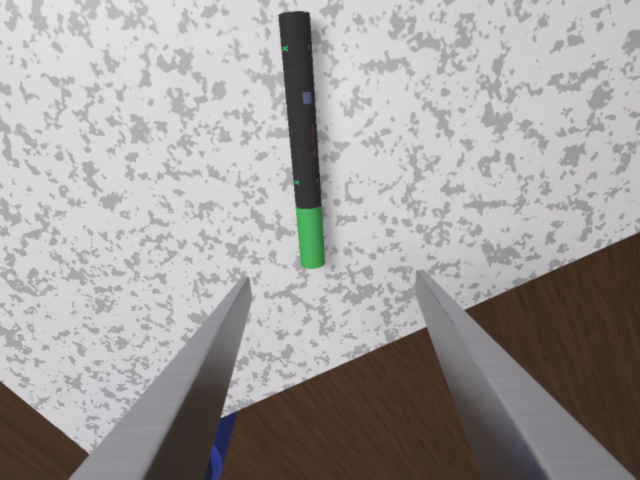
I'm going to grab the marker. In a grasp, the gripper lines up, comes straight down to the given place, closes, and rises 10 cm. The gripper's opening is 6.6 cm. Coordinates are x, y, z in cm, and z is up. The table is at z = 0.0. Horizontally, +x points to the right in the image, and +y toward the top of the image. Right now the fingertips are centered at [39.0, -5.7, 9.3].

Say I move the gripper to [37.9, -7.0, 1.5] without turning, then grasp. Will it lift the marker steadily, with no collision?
No.
